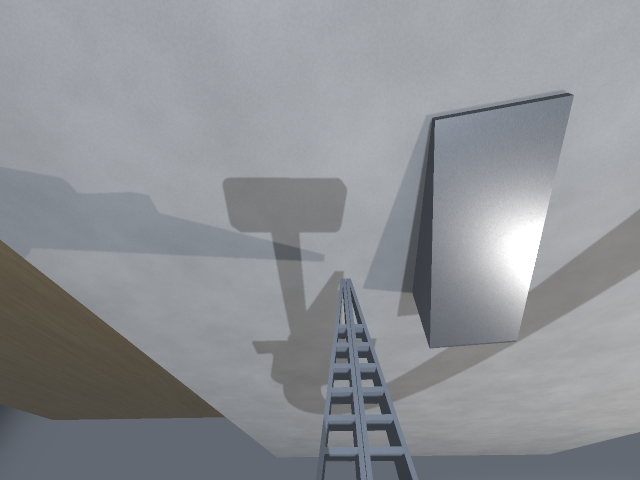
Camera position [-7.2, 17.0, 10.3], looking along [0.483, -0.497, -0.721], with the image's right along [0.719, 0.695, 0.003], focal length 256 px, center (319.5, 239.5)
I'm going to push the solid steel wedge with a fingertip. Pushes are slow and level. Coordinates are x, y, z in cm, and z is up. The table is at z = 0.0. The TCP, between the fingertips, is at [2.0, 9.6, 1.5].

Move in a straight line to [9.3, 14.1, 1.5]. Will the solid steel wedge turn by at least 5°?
Yes
